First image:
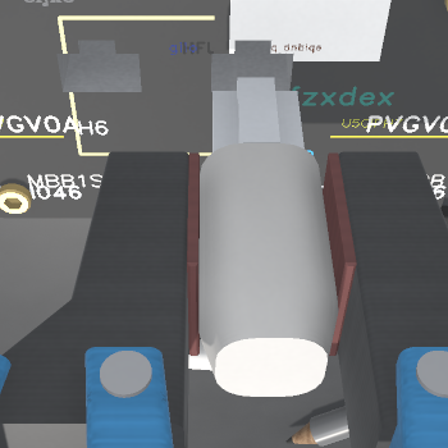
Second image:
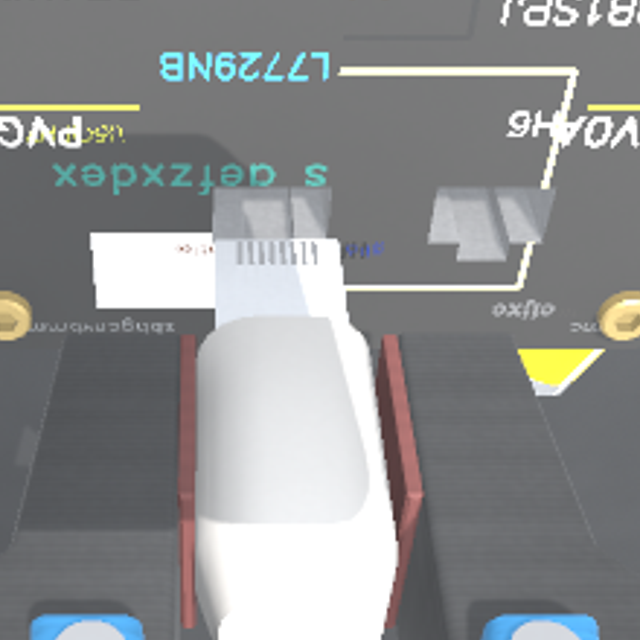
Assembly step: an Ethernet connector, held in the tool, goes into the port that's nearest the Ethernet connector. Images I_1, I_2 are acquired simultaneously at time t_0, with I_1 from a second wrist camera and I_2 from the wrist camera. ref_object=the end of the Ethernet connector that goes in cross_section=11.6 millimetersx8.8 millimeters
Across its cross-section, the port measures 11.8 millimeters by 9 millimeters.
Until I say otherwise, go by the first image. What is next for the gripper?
It's lined up and straight, so push it straight in.
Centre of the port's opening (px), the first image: (251, 73)
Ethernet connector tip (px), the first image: (253, 108)
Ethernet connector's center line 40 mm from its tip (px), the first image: (269, 344)
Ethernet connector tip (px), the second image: (274, 266)
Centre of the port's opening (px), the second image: (271, 215)
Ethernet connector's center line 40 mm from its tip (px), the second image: (297, 607)
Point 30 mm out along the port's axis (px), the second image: (285, 428)
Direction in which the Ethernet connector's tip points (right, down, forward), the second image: [0.00, -0.74, 0.67]
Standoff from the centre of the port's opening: 8.3 mm
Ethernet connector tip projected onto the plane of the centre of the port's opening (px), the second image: (271, 215)
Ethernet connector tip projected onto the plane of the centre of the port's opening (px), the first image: (251, 73)
